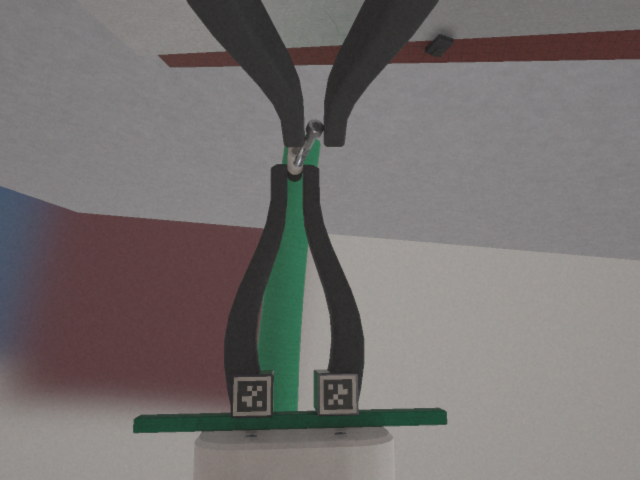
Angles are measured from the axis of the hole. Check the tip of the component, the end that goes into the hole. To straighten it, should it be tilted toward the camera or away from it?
Away from it
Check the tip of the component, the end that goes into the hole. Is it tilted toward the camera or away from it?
Toward the camera
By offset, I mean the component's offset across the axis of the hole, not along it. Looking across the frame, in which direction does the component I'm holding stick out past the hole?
To the right.
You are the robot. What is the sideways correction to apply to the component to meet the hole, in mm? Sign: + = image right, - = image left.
-1.0 mm
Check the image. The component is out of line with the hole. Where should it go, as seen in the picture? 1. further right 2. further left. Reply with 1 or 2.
2
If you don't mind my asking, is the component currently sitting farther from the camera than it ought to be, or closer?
closer
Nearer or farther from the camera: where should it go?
farther
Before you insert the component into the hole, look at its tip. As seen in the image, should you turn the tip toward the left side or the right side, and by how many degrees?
The right side, 14 degrees
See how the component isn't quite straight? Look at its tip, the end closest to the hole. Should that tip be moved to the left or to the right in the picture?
Right
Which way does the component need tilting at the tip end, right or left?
Right
